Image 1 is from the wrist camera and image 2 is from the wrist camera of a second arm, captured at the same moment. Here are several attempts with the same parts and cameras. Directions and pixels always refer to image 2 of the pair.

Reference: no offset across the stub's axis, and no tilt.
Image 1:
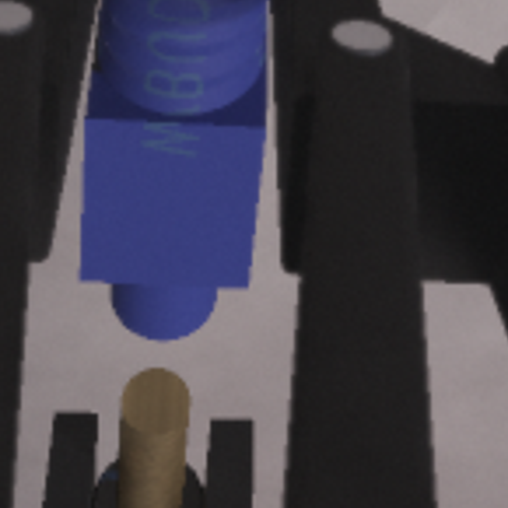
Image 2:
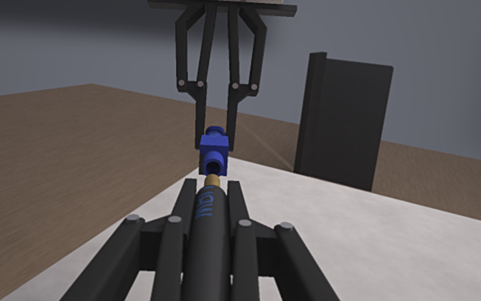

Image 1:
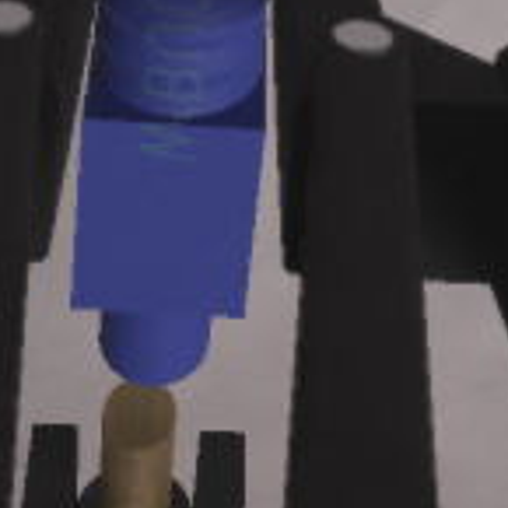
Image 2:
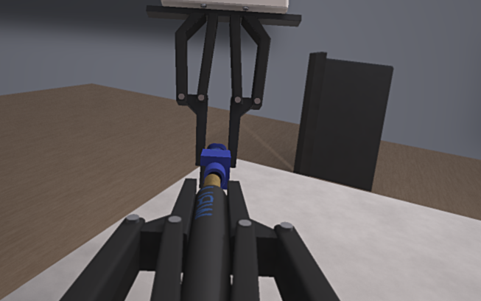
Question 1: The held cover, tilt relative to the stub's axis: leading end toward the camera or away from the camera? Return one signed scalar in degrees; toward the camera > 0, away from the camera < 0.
7
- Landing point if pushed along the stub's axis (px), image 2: [214, 186]

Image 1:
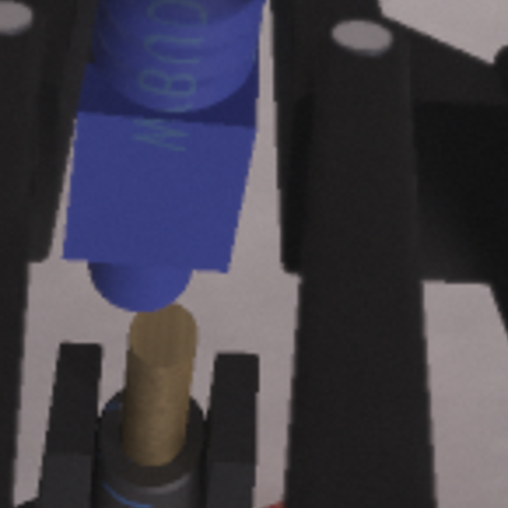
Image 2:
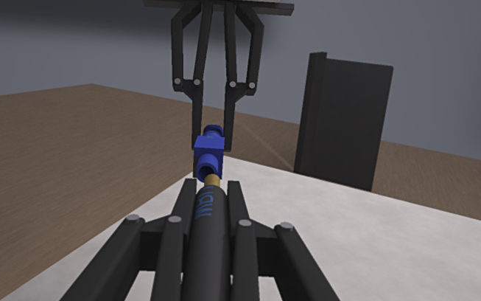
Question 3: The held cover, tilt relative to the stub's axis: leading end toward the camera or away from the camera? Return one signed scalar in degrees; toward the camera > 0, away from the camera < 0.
-2
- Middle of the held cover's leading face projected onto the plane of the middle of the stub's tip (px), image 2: [205, 181]

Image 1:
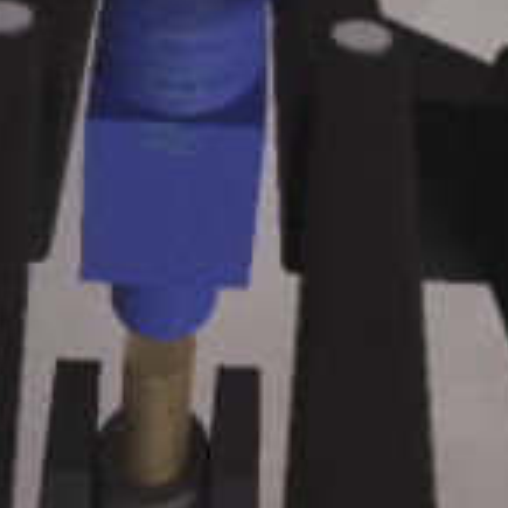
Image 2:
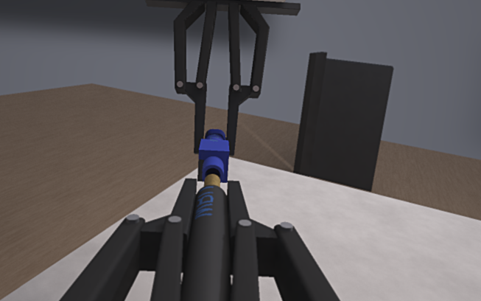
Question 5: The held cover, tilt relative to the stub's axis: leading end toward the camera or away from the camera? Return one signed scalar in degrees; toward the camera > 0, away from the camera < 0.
0
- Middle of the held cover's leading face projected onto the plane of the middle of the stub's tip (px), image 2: [212, 182]
